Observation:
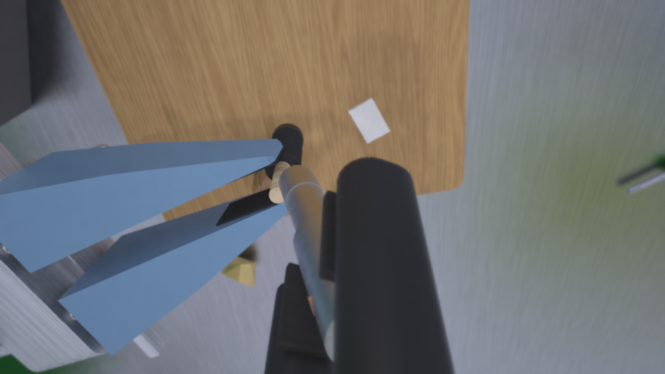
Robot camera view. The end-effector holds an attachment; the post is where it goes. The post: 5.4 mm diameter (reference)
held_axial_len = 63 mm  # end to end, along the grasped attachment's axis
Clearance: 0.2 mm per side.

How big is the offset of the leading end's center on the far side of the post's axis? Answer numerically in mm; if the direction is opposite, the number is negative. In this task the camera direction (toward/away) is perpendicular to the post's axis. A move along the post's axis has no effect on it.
-6.4
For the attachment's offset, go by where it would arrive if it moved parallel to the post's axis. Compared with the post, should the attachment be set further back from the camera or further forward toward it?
Further back
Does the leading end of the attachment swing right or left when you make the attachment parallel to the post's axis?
Right
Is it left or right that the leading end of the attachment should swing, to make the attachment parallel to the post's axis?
Right
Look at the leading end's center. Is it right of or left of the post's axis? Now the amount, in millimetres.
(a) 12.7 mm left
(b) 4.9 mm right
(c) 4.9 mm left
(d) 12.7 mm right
b
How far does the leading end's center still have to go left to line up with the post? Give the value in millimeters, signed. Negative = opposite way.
4.9
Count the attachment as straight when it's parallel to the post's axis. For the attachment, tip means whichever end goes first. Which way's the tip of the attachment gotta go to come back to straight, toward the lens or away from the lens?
Toward
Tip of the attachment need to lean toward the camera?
Yes
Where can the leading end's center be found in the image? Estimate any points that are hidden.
[296, 181]
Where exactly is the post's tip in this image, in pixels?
[278, 195]
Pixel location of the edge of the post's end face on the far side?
[277, 203]
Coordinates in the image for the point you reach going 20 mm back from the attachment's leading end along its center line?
[310, 211]
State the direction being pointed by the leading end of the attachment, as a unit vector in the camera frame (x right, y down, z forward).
[-0.24, -0.38, 0.89]
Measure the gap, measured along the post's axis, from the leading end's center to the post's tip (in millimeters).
2.2
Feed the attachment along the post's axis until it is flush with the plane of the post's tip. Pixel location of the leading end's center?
[297, 178]
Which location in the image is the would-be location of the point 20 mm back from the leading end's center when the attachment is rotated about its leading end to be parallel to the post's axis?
[293, 217]
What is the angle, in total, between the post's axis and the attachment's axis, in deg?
12
